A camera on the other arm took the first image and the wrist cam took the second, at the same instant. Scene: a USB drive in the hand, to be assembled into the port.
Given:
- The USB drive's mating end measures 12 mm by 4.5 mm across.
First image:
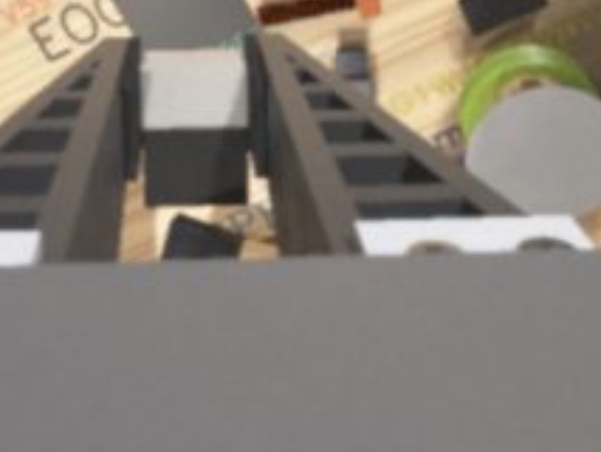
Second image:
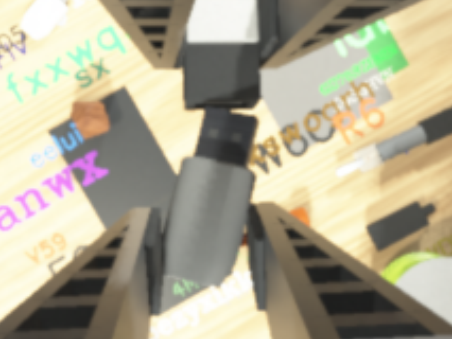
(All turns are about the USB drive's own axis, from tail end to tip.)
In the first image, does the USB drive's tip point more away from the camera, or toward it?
toward
